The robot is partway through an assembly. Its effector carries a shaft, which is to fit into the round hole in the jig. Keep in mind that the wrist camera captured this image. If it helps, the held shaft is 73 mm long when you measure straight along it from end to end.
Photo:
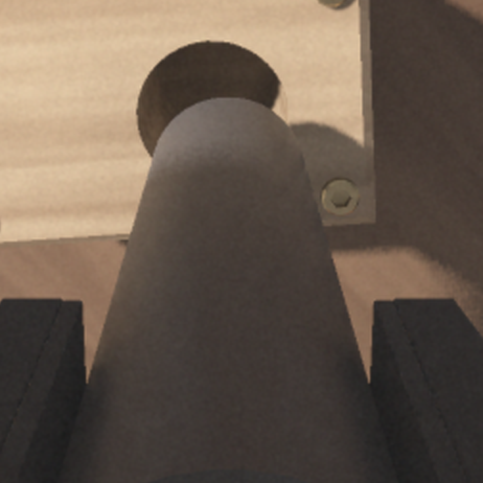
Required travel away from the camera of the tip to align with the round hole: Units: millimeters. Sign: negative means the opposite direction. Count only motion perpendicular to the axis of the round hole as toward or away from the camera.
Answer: -3.8

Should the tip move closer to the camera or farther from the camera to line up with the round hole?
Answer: Closer

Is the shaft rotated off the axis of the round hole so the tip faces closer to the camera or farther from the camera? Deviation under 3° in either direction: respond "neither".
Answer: neither
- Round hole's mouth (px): (212, 115)
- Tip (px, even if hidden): (228, 165)
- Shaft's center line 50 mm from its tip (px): (228, 389)
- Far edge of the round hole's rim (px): (210, 187)
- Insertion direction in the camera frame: [0.00, -0.23, 0.97]
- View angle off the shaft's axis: 19°
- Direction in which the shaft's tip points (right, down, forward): [0.00, -0.23, 0.97]
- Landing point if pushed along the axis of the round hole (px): (228, 141)
